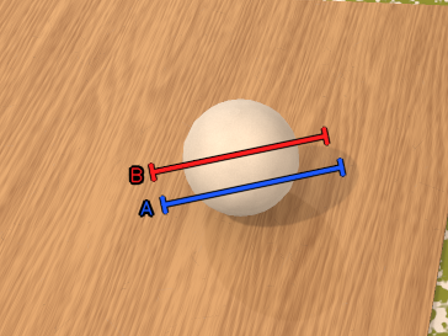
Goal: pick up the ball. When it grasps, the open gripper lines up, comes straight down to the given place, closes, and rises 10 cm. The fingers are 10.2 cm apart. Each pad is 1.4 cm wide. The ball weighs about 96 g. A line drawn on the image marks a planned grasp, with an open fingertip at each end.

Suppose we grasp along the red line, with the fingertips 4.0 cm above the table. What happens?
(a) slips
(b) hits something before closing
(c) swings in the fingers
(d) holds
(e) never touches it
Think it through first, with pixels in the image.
Open fingertips: [152, 172] and [325, 136]
Way in: clear.
The fingers overlap it by 2.8 cm from their tips.
Width at the pads: 6.5 cm
Once gripped, the pads press on it about 10° from head-on.
Weight: about 96 g
Center of mass: [240, 157], 0.4 cm horizontally from the middle of where it's gripped
The pads can hold that.
Answer: d
